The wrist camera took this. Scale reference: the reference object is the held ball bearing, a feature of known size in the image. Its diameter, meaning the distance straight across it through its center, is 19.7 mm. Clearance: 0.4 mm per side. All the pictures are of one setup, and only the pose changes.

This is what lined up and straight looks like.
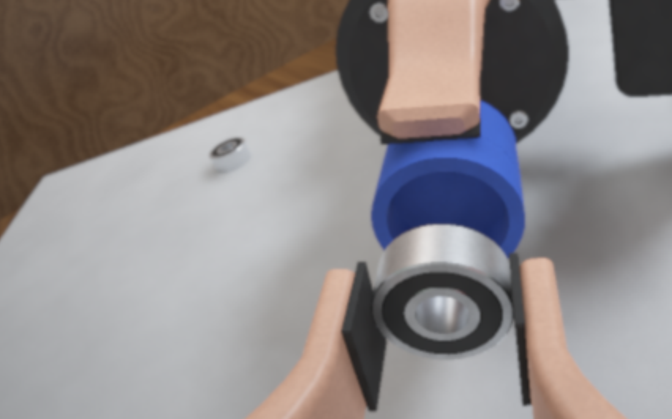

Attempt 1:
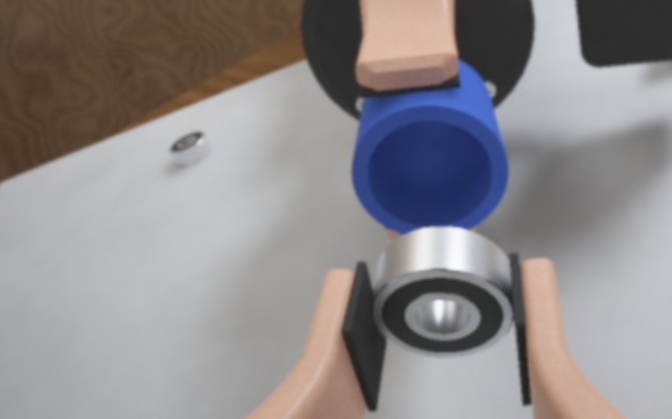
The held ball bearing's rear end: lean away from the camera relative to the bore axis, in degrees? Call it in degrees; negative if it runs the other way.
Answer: +5
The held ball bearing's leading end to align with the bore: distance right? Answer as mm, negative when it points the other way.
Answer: -1.2
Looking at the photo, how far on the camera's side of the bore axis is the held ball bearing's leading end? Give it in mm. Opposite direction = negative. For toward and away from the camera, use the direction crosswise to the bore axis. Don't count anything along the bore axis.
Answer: -7.9
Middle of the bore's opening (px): (430, 176)

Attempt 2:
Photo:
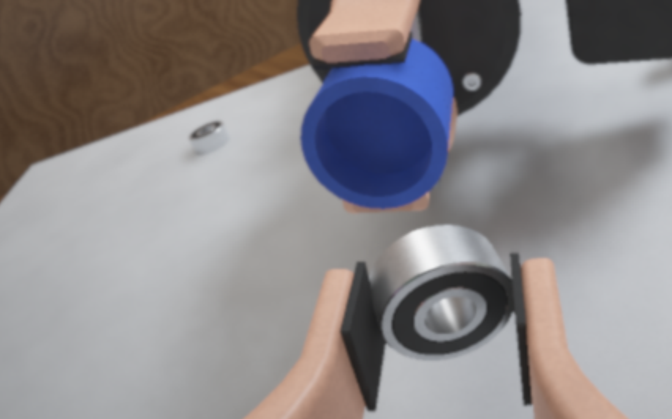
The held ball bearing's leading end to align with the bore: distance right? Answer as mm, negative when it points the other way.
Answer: -13.5
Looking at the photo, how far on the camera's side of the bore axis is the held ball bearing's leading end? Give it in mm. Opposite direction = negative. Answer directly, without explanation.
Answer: -8.0
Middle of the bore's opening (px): (372, 146)

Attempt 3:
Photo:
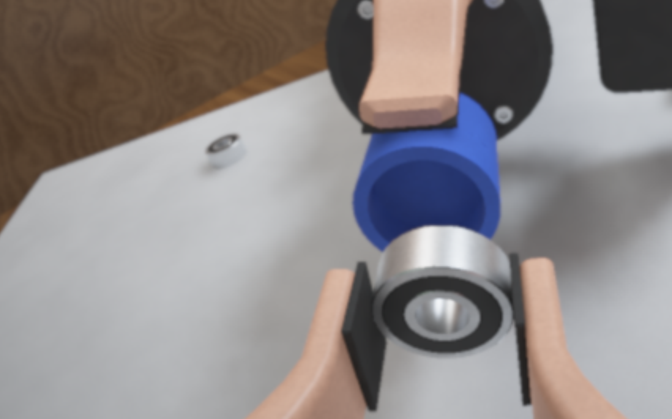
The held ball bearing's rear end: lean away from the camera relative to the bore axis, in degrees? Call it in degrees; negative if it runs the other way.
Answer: +3
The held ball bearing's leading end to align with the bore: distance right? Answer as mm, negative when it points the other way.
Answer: -3.9
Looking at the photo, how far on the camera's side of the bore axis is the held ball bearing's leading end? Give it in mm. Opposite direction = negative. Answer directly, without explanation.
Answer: +1.0
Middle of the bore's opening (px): (426, 210)

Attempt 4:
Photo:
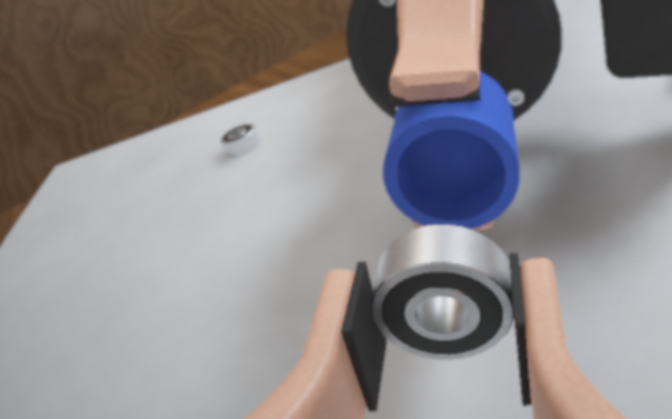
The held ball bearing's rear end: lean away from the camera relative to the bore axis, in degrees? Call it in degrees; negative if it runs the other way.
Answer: 0
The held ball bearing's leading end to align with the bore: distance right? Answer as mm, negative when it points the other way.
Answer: +0.1
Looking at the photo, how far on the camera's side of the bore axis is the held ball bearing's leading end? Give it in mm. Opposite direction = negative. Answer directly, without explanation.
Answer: 0.0
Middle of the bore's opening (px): (451, 177)

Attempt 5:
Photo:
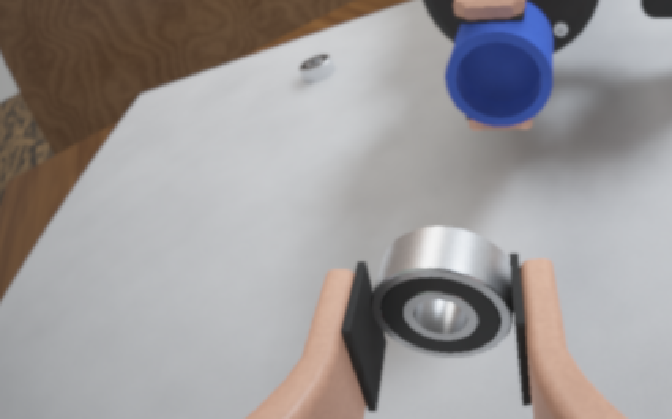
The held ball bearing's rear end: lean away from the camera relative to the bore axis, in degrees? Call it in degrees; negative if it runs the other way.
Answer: 0
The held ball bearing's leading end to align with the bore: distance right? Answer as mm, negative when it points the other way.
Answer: +2.5
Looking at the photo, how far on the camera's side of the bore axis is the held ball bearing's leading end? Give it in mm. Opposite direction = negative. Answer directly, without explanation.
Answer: +1.3
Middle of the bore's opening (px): (498, 81)

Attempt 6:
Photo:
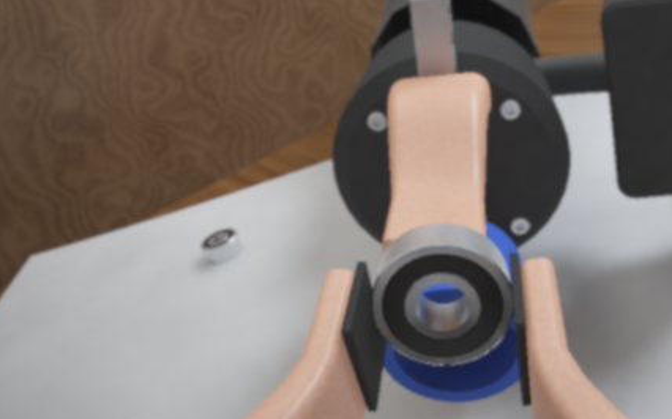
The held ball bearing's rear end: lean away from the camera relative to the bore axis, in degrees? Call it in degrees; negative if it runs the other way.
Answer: -10
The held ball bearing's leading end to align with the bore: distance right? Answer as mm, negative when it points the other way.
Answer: +2.2
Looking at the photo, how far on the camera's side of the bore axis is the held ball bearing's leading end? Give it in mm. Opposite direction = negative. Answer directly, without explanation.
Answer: +15.2
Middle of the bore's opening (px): (455, 349)

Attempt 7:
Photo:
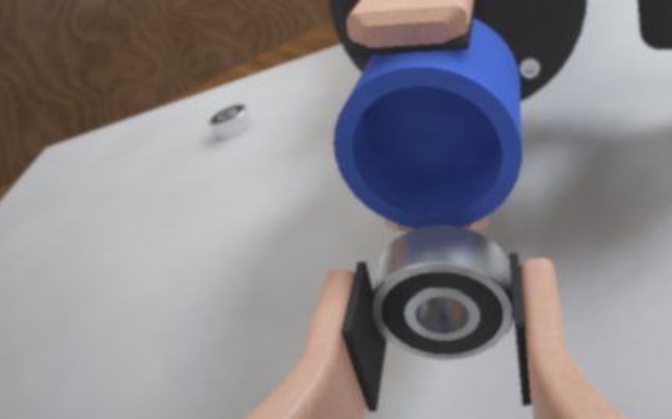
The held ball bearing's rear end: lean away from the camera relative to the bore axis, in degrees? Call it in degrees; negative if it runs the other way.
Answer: -1
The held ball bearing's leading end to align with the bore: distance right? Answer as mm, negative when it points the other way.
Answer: -5.6
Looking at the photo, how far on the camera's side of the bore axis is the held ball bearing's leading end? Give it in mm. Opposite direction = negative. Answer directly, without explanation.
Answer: -19.4
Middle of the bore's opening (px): (426, 154)
